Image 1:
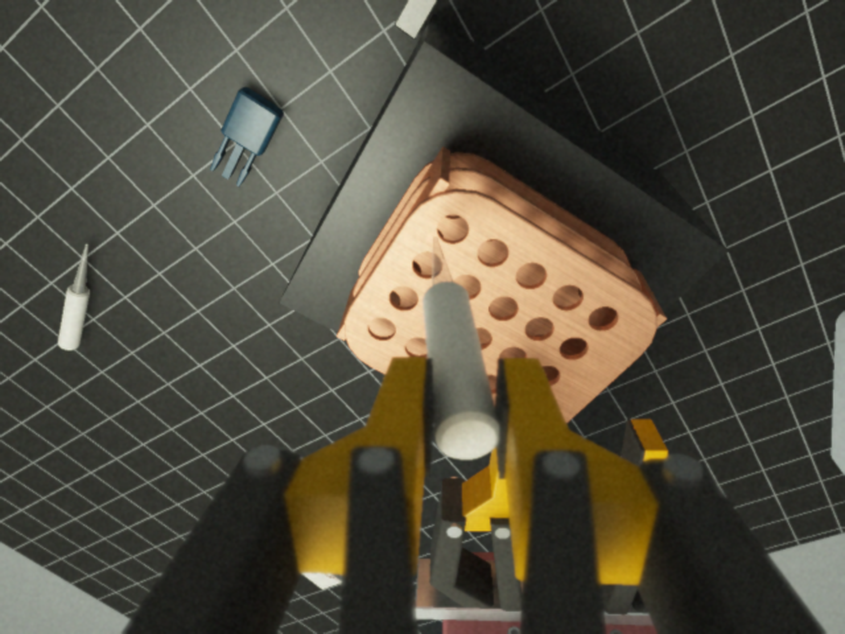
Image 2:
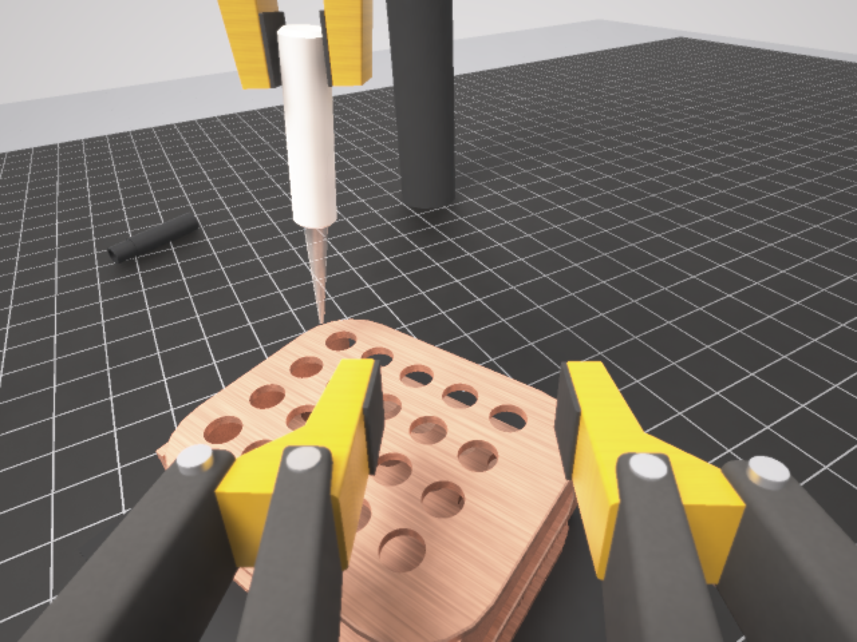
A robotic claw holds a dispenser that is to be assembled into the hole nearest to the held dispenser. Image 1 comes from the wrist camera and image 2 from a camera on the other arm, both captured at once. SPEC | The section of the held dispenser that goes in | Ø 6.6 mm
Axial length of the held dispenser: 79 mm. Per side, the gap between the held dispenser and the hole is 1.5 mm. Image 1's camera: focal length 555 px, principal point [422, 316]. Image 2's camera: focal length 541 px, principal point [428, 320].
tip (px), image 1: [435, 238]
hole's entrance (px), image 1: [452, 229]
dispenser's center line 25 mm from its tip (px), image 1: [442, 282]
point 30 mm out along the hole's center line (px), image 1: [451, 280]
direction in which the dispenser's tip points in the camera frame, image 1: [-0.05, -0.55, 0.83]
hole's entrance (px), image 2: [341, 340]
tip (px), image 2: [321, 322]
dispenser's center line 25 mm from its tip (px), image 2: [317, 248]
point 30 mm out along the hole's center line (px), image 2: [326, 254]
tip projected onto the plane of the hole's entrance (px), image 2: [325, 340]
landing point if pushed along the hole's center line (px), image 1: [436, 228]

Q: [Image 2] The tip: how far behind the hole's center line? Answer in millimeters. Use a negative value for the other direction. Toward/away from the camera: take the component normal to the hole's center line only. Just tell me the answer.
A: 1.8

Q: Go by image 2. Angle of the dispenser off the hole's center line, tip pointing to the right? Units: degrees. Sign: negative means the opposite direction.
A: -5.9

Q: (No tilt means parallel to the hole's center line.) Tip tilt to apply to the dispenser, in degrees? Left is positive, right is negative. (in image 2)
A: -5.9°

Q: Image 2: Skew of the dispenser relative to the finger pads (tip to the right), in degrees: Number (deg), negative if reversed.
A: -6.1

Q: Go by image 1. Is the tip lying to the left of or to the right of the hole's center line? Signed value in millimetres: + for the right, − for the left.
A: -5.0

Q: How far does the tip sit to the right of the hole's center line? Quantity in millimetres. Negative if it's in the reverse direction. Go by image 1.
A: -5.0
